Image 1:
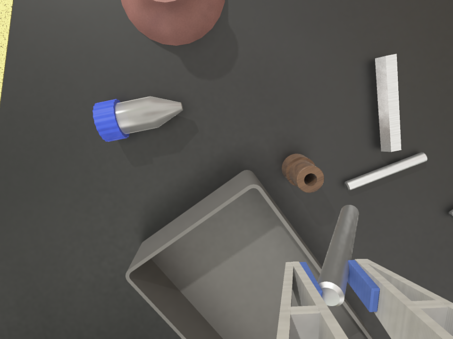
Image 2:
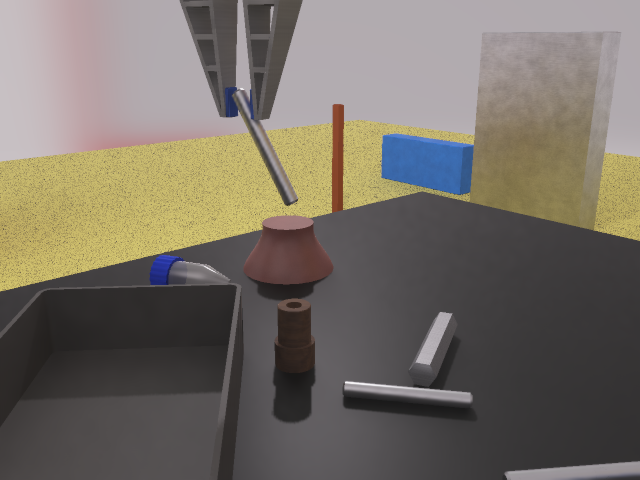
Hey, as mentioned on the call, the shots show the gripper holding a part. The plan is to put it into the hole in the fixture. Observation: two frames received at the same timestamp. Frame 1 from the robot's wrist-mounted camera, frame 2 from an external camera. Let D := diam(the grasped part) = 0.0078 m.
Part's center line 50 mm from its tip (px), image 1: (335, 268)
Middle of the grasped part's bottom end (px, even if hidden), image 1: (349, 211)
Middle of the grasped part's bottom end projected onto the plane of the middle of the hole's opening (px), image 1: (310, 179)
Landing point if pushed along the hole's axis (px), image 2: (294, 304)
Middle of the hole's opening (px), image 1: (310, 179)
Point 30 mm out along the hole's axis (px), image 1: (327, 193)
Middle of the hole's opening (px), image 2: (294, 305)
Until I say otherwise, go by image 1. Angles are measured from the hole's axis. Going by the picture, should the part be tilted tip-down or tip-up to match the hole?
tip-down
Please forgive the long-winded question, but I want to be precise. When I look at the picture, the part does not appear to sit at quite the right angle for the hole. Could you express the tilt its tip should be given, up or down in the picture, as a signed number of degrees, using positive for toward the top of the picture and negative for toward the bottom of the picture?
-2°
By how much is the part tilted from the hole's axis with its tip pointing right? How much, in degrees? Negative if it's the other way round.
30
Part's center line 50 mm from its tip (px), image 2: (249, 116)
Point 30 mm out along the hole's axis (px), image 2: (293, 253)
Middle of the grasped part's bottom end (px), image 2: (292, 203)
